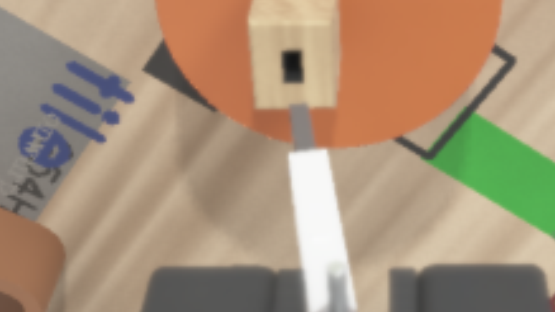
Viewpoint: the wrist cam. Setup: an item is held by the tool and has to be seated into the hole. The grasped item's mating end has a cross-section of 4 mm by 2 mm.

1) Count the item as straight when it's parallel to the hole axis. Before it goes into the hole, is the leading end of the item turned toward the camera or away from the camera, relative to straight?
away

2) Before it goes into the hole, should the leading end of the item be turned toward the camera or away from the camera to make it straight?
toward

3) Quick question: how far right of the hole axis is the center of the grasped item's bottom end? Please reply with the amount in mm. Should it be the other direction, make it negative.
+1.6

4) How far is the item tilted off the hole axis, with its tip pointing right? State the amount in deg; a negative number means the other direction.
-8

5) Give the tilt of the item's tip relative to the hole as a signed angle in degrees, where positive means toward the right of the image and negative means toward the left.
-8°
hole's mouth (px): (292, 67)
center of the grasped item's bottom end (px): (299, 118)
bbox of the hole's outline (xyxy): [281, 50, 303, 83]
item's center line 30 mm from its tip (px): (328, 296)
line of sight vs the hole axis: 29°
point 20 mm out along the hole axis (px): (277, 163)
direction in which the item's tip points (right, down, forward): [-0.15, -0.50, 0.85]
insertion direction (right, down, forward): [0.00, -0.52, 0.86]
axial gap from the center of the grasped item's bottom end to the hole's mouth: 11.5 mm
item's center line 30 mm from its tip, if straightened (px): (275, 301)
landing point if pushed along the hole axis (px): (306, 67)
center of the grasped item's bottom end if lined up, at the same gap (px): (284, 119)
